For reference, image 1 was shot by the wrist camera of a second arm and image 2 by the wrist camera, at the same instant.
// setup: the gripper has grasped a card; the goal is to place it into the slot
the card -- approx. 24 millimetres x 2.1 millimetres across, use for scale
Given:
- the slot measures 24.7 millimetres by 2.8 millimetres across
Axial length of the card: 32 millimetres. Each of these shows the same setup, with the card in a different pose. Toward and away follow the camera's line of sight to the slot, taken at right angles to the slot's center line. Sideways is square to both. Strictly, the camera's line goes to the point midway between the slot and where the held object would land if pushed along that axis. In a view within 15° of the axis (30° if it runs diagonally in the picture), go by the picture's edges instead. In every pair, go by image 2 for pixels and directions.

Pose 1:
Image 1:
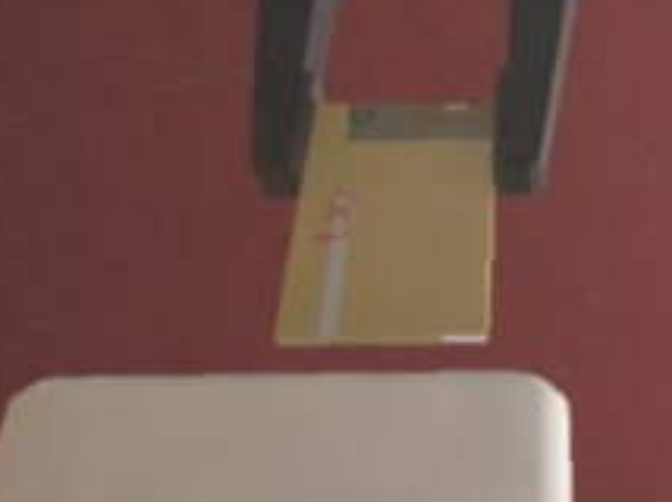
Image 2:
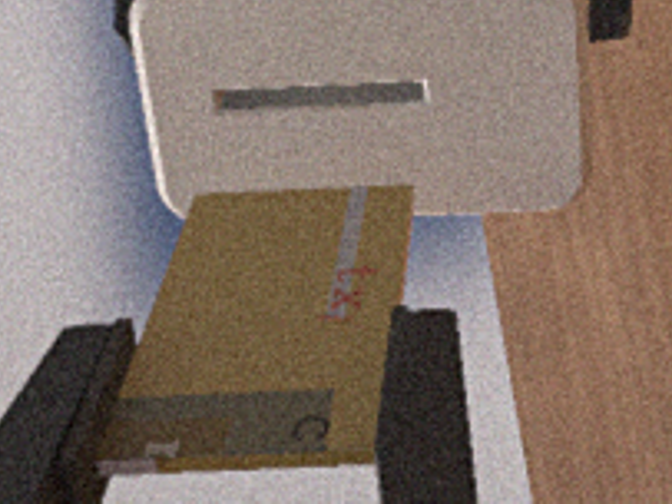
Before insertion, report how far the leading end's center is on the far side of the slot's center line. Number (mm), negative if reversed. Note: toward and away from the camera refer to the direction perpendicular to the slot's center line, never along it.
4.2
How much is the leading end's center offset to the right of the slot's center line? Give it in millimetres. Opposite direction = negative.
1.2

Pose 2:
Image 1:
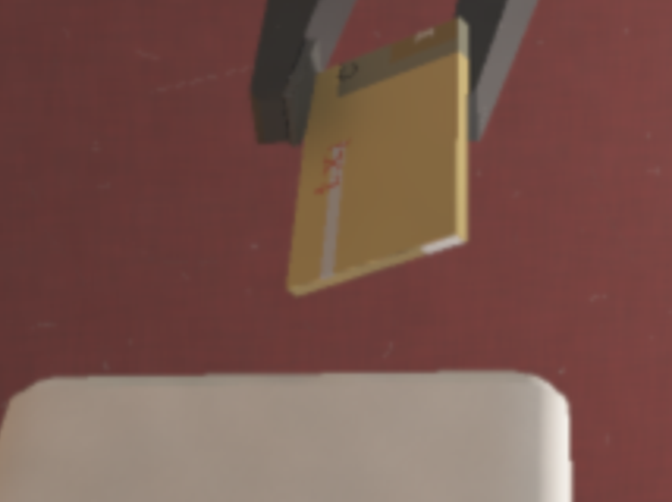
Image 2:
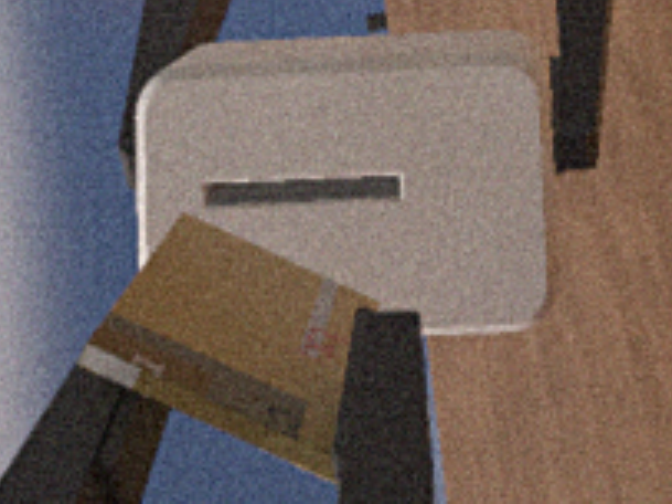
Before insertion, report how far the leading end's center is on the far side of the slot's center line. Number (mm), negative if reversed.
0.9
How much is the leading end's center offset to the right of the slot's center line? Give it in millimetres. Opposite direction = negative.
2.0

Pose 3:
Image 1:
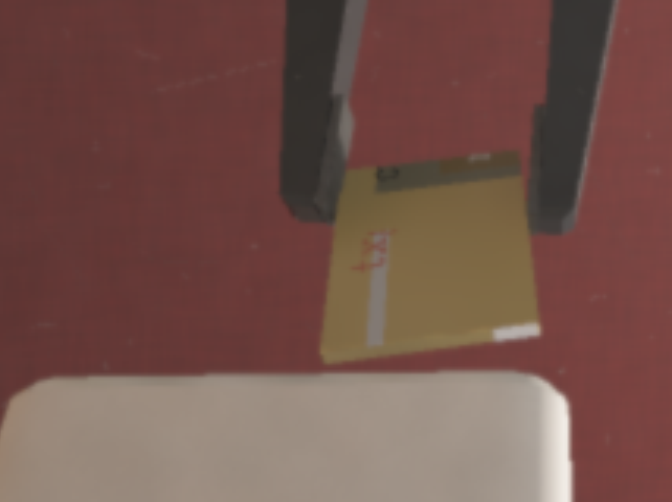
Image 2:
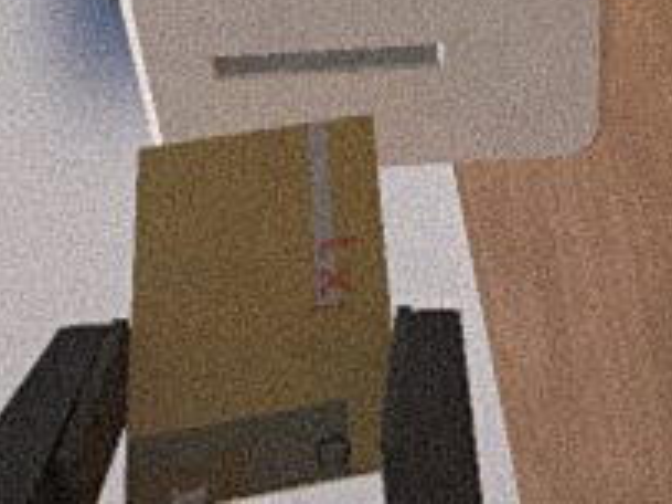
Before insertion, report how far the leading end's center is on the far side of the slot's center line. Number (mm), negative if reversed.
1.8
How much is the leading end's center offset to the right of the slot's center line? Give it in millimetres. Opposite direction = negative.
-6.3

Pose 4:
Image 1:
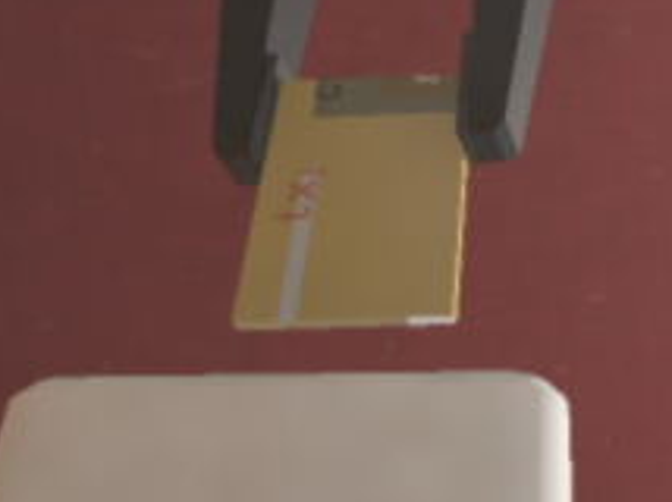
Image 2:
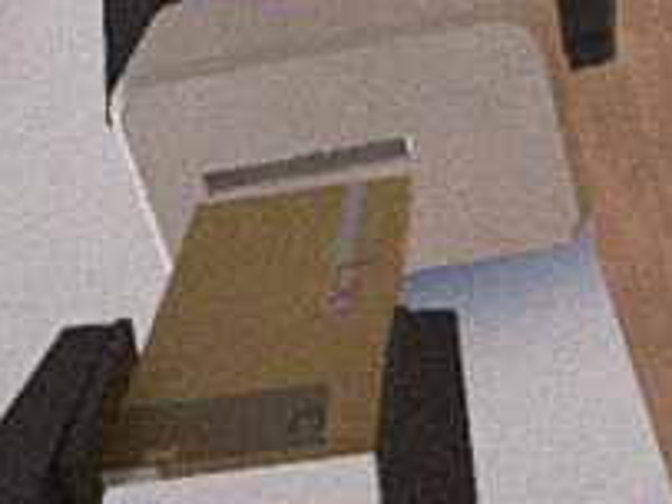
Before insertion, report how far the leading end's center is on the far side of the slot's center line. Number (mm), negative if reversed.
-4.4
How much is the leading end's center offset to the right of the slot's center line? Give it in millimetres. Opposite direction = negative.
0.6

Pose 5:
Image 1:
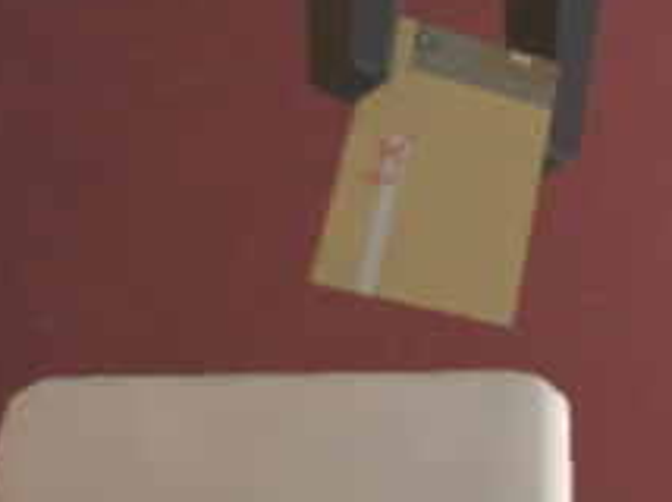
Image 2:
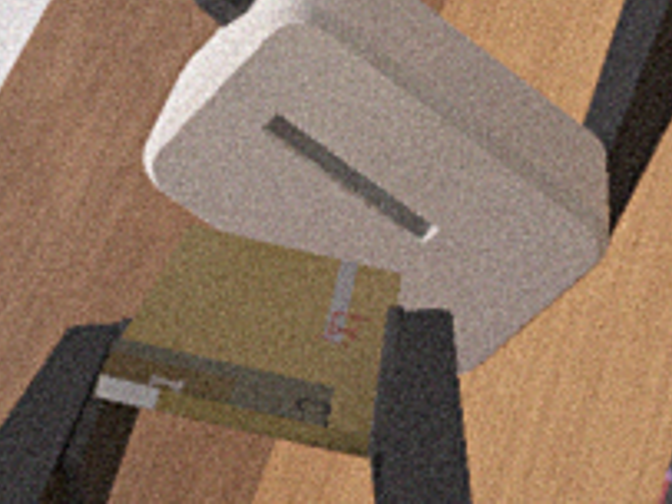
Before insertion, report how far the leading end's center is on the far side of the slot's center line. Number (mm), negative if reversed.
-0.6
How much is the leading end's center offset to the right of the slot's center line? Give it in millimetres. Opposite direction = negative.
-4.1
